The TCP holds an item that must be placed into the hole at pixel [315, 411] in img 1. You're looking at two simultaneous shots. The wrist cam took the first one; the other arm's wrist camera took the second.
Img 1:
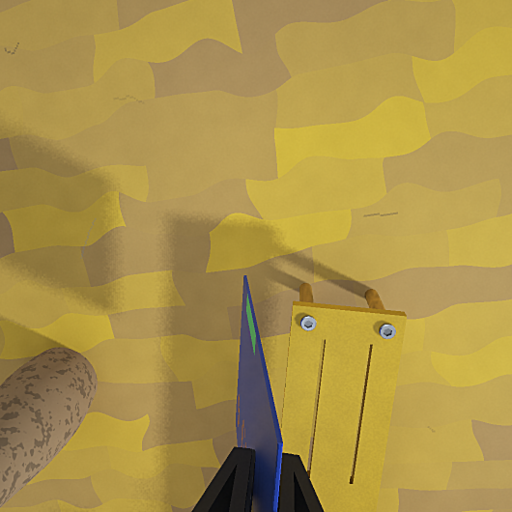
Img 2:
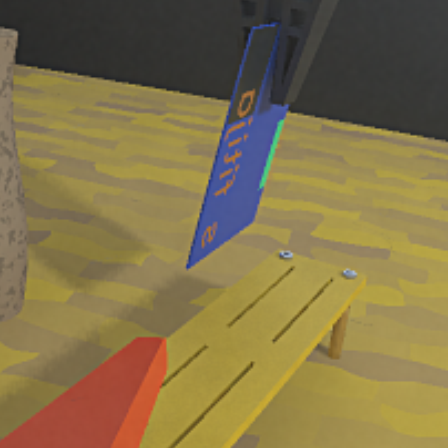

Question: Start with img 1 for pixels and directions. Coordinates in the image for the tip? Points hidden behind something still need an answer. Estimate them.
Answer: (240, 350)
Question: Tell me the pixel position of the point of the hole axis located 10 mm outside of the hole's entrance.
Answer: (316, 428)
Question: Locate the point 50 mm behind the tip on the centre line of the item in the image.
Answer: (252, 445)
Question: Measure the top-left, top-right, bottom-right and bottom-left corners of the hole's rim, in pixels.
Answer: (321, 342), (325, 342), (310, 475), (306, 475)
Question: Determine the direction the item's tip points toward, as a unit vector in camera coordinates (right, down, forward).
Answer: [0.00, -0.27, 0.96]
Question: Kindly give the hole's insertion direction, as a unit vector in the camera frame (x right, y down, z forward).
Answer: [0.15, -0.25, 0.96]
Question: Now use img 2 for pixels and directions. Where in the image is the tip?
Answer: (221, 244)
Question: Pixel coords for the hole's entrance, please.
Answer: (263, 294)
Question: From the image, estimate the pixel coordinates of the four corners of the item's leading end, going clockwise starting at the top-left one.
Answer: (187, 267), (249, 222), (251, 223), (189, 268)
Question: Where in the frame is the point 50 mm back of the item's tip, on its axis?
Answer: (257, 120)
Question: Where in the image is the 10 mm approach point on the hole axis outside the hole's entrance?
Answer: (267, 267)
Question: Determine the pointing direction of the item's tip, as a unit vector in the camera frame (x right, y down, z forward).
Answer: [-0.30, 0.89, 0.33]
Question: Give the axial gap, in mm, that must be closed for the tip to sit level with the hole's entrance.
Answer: 3.0 mm
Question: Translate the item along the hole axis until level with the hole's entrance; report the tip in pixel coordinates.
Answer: (221, 251)
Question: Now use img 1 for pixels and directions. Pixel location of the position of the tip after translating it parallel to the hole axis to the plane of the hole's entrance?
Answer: (241, 347)
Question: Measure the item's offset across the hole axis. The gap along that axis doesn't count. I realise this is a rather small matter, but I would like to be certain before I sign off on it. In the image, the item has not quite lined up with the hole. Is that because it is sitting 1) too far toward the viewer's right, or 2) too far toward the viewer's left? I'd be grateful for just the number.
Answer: 2
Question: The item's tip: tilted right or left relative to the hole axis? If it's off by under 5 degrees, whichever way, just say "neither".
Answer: left
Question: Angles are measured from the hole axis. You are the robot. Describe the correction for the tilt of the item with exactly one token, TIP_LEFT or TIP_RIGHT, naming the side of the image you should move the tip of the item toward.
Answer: TIP_RIGHT
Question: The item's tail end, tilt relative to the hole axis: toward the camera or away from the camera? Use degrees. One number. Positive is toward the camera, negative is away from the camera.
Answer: -1
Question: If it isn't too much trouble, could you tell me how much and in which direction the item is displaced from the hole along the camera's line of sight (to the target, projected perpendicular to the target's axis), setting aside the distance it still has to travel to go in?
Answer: 22.1 mm toward the camera
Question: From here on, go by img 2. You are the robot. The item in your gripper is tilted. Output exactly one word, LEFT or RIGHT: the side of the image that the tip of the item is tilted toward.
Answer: LEFT
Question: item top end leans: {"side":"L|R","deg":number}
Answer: {"side":"R","deg":8}
